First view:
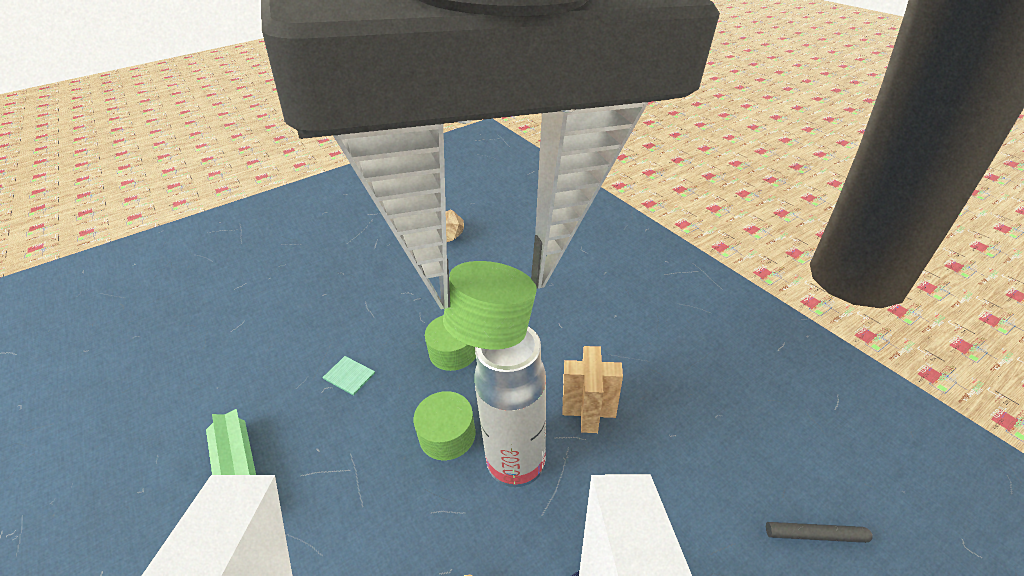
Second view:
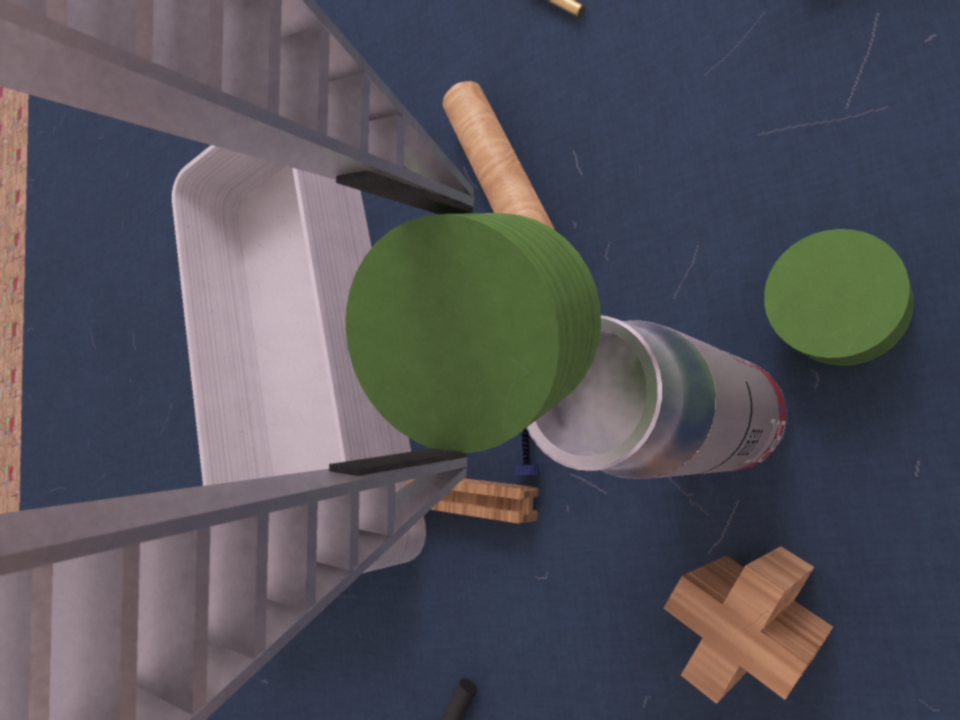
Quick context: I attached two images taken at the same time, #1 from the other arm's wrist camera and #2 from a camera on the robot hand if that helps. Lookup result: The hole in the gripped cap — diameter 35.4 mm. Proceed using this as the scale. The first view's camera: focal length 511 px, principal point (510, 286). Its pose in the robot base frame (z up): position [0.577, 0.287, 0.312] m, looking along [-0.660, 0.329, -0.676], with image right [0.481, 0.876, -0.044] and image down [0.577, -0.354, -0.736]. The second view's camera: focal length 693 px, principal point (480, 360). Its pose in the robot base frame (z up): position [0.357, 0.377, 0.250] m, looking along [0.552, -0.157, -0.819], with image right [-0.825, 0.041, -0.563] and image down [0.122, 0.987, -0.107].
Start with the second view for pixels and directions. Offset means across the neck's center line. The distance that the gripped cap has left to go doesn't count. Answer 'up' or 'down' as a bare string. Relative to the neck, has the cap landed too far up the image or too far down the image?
up
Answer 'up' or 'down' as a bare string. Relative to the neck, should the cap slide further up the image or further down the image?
down
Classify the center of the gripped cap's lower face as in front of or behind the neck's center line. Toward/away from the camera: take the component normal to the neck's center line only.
Behind
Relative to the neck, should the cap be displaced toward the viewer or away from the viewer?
Toward the viewer
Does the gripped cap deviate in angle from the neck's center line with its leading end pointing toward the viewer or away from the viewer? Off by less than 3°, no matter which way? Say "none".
Away
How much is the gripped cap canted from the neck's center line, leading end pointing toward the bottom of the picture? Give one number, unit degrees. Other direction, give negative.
-15
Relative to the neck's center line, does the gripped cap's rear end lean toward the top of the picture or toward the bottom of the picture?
Down
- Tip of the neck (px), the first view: (507, 344)
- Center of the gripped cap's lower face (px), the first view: (485, 324)
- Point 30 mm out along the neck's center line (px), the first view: (504, 302)
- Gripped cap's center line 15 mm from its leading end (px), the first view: (490, 296)
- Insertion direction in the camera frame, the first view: [0.04, 0.74, 0.68]
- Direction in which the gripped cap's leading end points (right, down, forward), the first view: [-0.18, 0.87, 0.46]
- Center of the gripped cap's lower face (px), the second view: (502, 317)
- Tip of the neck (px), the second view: (584, 391)
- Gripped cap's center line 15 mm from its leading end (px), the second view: (466, 329)
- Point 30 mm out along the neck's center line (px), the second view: (511, 379)
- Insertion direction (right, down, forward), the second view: [0.56, 0.11, 0.82]
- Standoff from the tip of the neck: 25.7 mm
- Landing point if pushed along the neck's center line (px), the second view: (564, 335)
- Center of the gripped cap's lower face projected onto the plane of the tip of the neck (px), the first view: (489, 360)
